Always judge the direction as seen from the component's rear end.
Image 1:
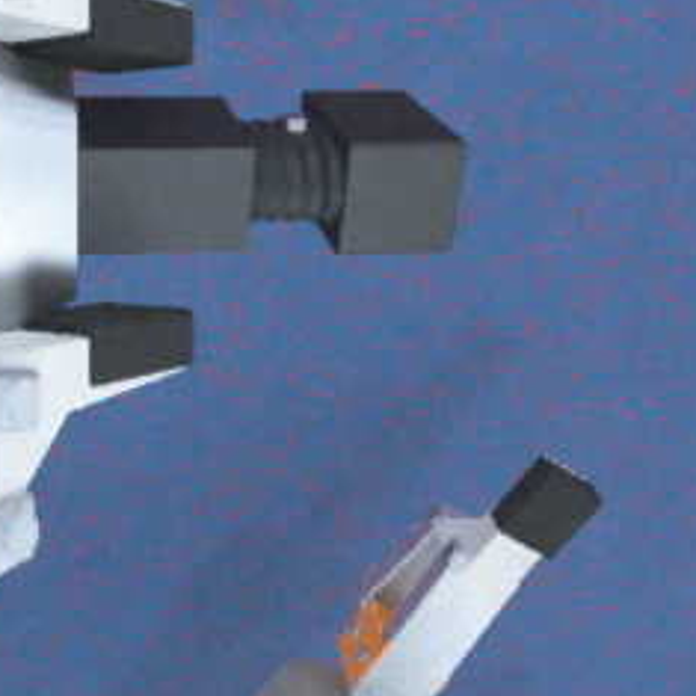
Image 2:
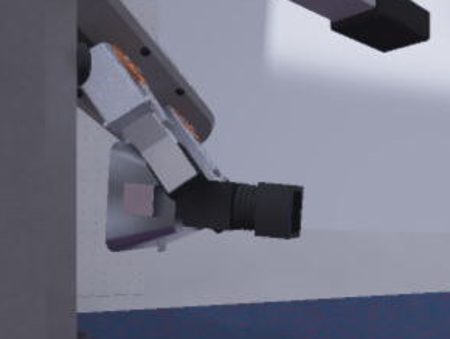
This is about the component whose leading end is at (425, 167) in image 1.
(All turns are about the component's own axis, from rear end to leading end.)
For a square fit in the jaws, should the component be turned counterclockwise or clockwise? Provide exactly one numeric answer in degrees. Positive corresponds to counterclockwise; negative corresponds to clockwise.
+23
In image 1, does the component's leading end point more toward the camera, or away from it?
away
